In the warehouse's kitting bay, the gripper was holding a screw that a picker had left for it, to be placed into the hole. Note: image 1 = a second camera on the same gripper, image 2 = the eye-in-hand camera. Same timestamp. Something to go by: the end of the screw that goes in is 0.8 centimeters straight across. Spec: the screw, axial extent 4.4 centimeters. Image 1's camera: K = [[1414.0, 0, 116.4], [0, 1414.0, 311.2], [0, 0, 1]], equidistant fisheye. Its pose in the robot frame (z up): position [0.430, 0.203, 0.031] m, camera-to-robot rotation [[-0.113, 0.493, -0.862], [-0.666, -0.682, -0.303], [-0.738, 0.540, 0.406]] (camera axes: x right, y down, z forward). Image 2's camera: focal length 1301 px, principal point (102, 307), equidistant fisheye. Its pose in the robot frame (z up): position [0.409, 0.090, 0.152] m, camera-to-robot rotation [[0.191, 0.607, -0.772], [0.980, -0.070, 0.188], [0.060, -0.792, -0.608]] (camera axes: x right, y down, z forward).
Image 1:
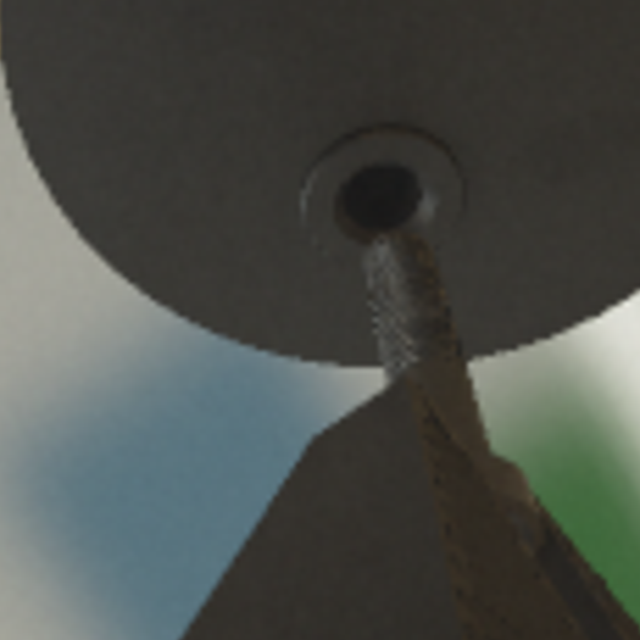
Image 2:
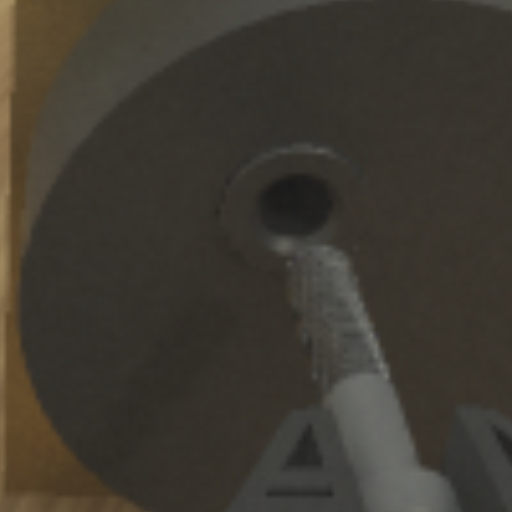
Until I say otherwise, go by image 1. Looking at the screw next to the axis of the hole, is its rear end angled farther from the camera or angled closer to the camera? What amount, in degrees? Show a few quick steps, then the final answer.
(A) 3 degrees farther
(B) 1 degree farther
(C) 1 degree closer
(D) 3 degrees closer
Tip at (398, 261)
20 mm back along its center line: (428, 376)
If it were straight, that would be at (432, 384)
The difference has a component of 8.1 px closer to the camera
At about 7.83 px/mm, that's 8.1 / 7.83 = 1.0 mm
Its rear end leans asin(1.0 / 20) = 3° that way, so its tip points farther from the camera
=> D
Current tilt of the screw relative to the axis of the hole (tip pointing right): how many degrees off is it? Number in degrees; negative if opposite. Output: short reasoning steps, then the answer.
Tip at (398, 261)
20 mm back along its center line: (428, 376)
If it were straight, that would be at (432, 384)
The difference has a component of 2.6 px left
At about 10.51 px/mm, that's 2.6 / 10.51 = 0.2 mm
Its rear end leans asin(0.2 / 20) = 1° that way, so its tip points right
=> 1
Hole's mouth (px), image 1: (384, 204)
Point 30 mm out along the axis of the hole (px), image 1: (434, 375)
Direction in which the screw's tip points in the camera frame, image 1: [0.02, -0.57, 0.82]
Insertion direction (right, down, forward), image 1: [-0.01, -0.61, 0.79]
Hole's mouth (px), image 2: (296, 214)
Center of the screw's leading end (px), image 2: (317, 271)
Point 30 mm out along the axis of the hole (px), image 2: (333, 373)
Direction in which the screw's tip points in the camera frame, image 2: [-0.06, -0.62, 0.78]
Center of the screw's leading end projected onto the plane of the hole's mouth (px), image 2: (303, 214)
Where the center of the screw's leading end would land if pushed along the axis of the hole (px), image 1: (380, 199)
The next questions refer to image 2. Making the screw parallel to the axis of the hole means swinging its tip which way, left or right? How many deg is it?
Right, 3 degrees
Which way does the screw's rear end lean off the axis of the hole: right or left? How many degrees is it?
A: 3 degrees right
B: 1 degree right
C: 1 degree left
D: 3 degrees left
A
